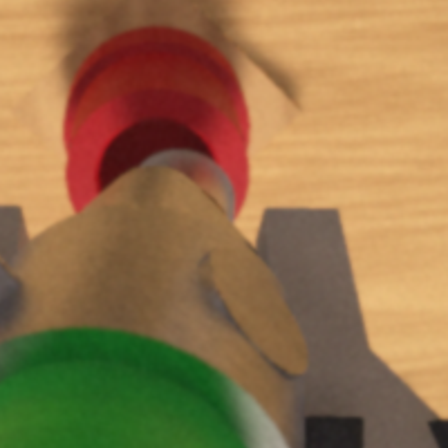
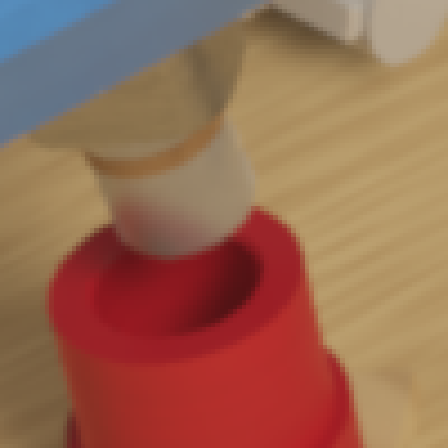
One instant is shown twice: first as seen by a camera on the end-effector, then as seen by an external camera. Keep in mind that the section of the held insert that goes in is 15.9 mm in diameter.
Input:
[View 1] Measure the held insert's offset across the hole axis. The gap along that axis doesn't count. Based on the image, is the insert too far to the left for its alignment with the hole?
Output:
No

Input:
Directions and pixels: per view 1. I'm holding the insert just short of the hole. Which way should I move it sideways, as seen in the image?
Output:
Left.

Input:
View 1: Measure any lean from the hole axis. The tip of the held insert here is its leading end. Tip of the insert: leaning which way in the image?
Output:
Right
